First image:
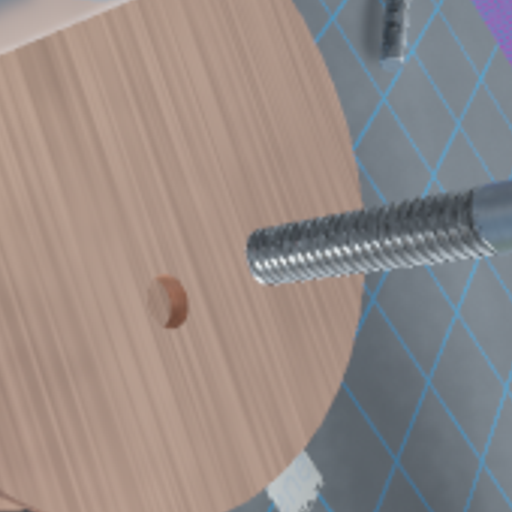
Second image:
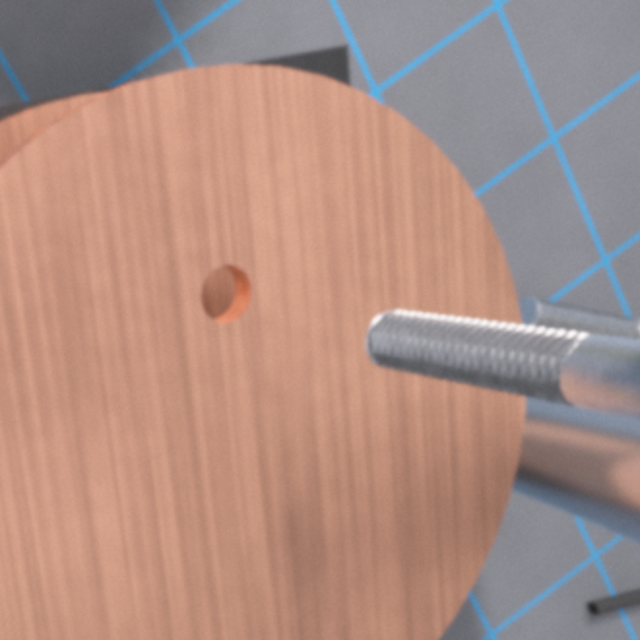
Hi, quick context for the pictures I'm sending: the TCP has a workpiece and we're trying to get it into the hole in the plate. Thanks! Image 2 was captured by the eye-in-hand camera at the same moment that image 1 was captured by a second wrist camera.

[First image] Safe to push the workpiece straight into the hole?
No. Swing the workpiece's rear end 2.4° toward the viewer, pivoting on its leading end. Move the workpiece 4.2 mm toward the bottom of the picture and 7.4 mm away from the viewer. Then guide it straight in.
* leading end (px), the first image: (262, 257)
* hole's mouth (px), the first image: (168, 301)
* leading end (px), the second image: (388, 339)
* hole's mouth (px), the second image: (226, 293)
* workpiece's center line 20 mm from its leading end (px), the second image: (513, 359)
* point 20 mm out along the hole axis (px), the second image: (312, 306)
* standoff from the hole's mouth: 26.1 mm
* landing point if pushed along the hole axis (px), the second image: (266, 318)
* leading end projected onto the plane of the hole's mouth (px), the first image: (129, 281)

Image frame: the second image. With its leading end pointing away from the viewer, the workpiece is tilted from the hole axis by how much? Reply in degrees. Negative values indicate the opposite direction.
2.5

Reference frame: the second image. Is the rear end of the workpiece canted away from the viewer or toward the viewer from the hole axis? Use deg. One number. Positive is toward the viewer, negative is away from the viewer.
2.5

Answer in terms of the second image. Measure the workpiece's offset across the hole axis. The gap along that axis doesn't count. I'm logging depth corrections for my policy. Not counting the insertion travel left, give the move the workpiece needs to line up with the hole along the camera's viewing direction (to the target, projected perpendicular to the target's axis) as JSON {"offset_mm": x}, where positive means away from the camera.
{"offset_mm": -8.1}

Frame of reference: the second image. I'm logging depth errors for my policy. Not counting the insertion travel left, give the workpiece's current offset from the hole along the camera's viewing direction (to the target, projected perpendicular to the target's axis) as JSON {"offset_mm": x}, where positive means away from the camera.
{"offset_mm": 8.1}
